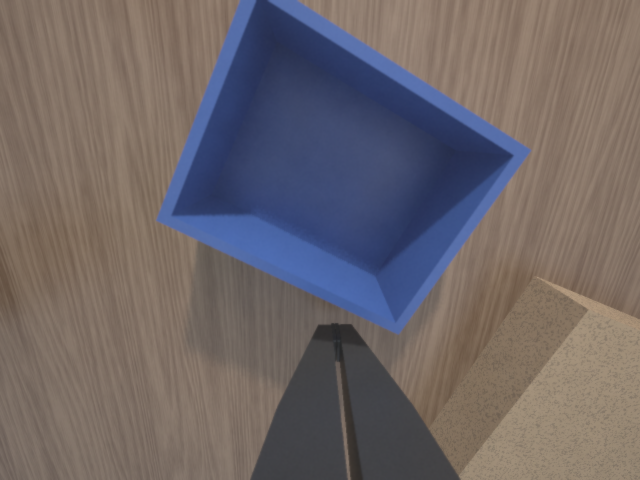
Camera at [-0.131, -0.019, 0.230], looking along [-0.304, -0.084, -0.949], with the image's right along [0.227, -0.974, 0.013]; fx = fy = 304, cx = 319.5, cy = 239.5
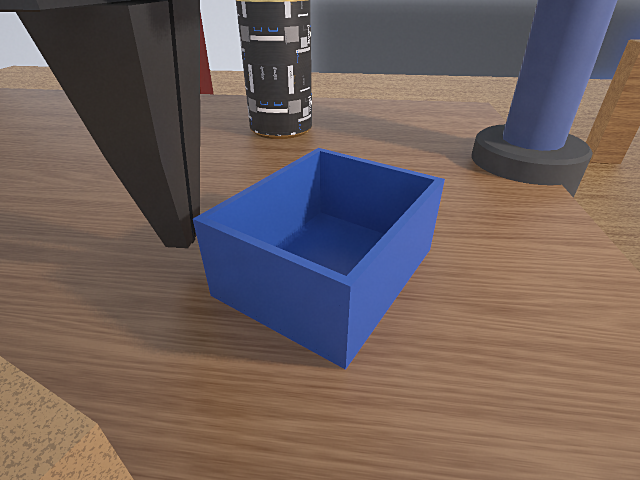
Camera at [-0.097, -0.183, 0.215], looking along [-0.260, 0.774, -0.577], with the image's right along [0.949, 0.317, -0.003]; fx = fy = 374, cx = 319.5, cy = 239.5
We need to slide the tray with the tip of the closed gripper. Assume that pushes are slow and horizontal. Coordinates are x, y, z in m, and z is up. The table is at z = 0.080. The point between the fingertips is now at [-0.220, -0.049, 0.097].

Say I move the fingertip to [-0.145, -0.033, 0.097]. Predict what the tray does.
It slides, and turns counterclockwise by about 30° (seen from above).
